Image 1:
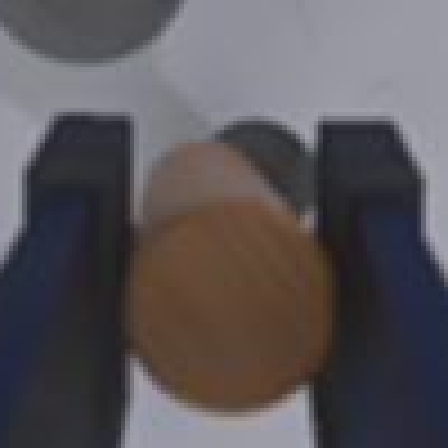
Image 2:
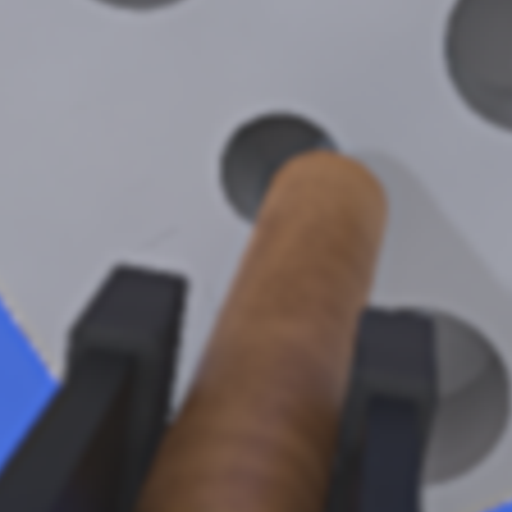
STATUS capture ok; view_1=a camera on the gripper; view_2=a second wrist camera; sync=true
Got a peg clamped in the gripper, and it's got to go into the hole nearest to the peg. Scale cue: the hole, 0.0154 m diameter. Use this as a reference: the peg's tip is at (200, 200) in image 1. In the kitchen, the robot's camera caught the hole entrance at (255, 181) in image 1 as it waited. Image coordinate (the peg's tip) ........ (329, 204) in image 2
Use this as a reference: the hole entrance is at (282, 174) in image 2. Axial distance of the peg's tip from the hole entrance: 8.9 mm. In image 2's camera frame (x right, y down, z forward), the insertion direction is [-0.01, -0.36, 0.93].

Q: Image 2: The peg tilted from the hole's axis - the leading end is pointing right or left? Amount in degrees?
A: 1° right
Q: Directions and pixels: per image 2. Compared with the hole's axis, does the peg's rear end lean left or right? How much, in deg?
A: 1° left
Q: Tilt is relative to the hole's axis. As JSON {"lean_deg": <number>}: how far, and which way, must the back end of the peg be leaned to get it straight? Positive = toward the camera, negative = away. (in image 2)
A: {"lean_deg": 10}
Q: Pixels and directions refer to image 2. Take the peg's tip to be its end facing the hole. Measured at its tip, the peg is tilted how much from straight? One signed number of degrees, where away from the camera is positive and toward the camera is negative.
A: -10°
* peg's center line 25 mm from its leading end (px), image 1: (209, 229)
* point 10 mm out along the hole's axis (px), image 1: (257, 204)
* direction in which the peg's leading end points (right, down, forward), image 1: [-0.05, 0.05, 1.00]
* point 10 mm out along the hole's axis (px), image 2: (272, 198)
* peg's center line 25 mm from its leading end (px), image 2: (293, 316)
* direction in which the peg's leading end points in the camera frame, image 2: [0.07, -0.49, 0.87]
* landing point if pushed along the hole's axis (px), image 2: (334, 183)
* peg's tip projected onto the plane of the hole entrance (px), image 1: (201, 180)
